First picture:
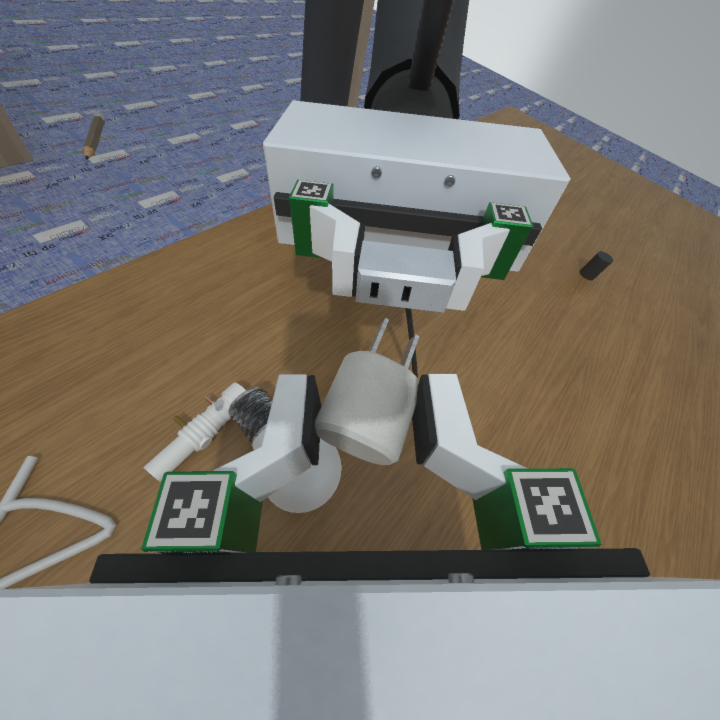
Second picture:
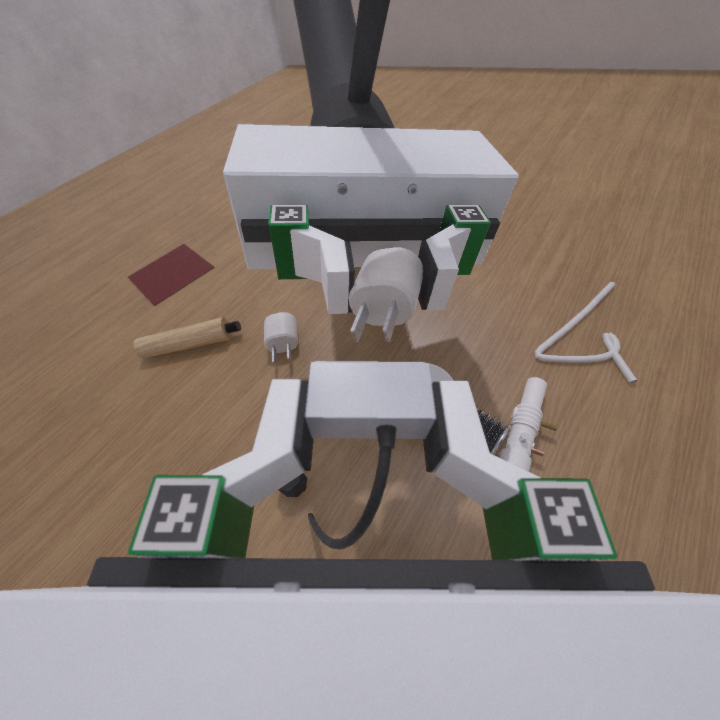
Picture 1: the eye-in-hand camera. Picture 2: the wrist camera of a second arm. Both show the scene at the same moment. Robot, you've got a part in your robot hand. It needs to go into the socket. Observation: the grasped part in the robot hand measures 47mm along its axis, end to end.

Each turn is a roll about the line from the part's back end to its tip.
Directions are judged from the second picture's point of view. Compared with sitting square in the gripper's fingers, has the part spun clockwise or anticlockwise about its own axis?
anticlockwise
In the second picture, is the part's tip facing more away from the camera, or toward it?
toward
